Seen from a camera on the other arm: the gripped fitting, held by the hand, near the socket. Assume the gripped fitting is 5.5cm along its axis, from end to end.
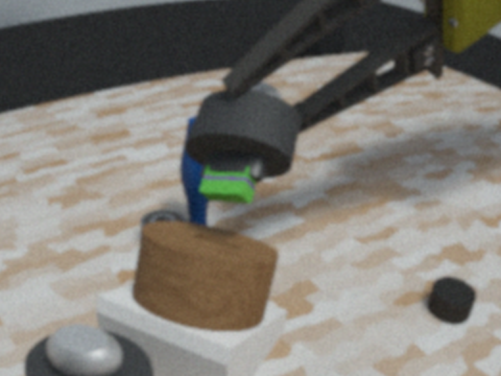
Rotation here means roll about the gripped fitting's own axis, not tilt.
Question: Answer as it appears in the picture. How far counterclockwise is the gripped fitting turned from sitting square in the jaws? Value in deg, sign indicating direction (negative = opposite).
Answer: 8
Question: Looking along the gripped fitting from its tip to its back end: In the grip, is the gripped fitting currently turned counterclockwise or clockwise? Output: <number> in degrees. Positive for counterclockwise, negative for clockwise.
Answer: 8
